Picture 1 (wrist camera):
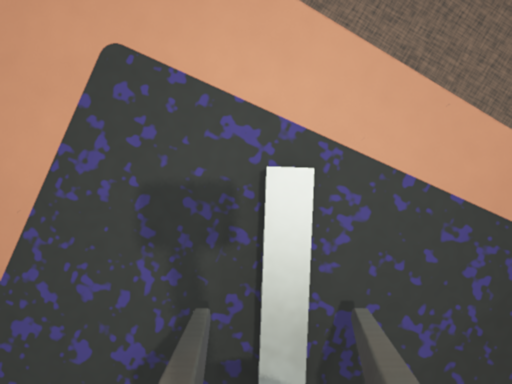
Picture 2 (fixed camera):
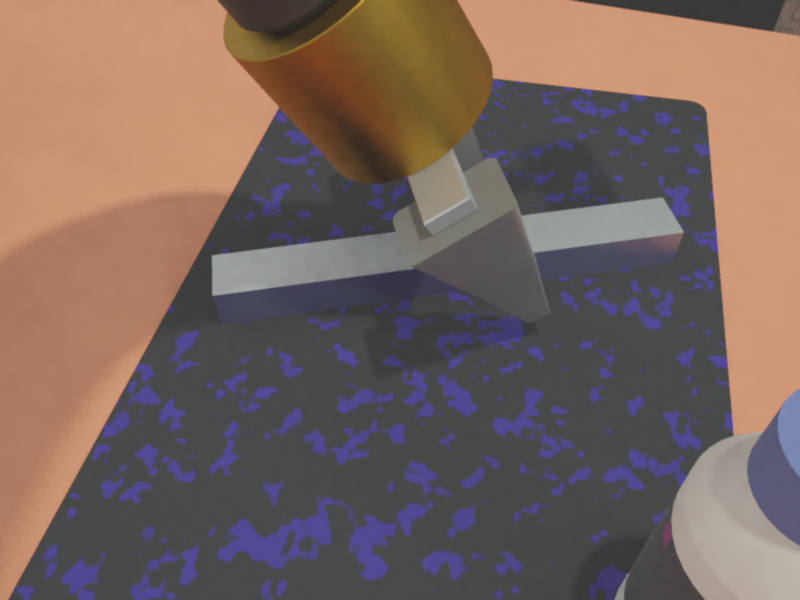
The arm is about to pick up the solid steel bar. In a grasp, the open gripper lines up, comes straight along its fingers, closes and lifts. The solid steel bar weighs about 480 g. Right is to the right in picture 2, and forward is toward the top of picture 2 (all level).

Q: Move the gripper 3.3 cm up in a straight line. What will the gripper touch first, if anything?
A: Nothing
